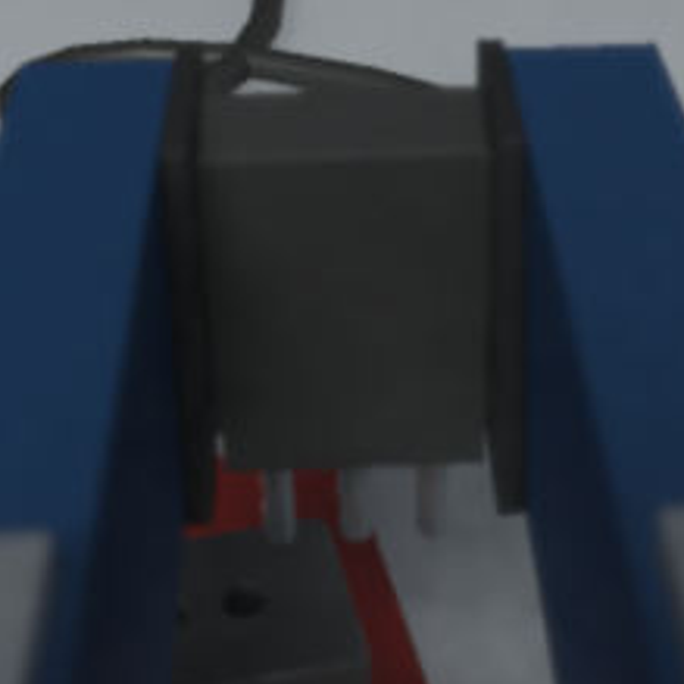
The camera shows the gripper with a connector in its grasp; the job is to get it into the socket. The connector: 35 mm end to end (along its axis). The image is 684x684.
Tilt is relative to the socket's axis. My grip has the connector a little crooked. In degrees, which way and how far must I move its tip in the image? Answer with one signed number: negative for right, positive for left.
2°

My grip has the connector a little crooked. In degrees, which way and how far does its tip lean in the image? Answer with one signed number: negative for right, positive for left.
-2°

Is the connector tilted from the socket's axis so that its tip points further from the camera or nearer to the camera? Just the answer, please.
further

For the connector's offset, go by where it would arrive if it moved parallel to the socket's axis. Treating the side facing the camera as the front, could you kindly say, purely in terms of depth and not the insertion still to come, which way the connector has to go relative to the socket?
Toward the front

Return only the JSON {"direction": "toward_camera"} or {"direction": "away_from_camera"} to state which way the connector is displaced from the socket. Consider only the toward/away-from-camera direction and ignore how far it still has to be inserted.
{"direction": "away_from_camera"}

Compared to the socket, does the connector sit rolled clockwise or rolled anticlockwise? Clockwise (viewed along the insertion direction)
clockwise

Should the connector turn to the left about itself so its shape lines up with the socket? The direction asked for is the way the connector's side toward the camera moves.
no

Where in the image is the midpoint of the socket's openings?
(166, 613)

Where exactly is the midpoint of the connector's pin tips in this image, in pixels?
(356, 529)

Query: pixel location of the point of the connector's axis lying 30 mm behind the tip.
(344, 189)

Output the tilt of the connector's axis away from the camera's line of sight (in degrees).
40°

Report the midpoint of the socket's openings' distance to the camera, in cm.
13.9 cm

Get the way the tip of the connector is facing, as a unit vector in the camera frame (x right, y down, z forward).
[0.01, 0.77, 0.64]

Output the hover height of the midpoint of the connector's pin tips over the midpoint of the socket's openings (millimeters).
3.0 mm

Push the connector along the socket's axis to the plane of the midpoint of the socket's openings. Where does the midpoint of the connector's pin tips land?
(356, 563)

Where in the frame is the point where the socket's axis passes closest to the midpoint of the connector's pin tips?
(164, 579)

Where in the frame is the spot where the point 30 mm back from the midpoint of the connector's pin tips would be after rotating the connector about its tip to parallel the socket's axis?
(358, 150)
